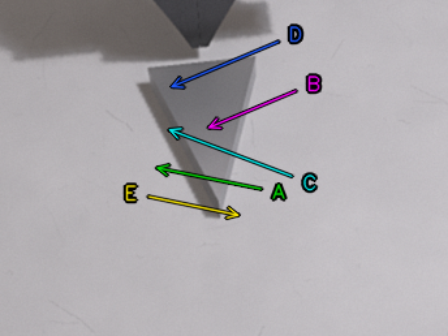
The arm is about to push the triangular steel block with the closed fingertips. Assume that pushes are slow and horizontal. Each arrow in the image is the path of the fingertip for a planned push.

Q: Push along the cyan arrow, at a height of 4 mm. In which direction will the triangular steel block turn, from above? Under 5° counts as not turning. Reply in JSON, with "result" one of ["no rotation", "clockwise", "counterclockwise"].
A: {"result": "clockwise"}
